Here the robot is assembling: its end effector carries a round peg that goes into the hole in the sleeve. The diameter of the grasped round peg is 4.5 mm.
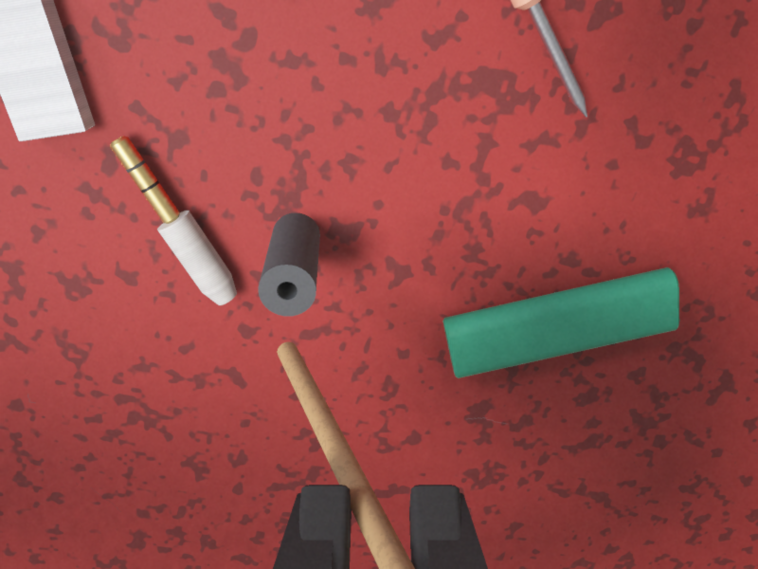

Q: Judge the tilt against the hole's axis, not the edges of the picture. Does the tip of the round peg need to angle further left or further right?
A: Further right
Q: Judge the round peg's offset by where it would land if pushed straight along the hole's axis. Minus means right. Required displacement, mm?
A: 2.2 mm
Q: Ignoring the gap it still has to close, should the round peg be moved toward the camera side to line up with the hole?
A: No
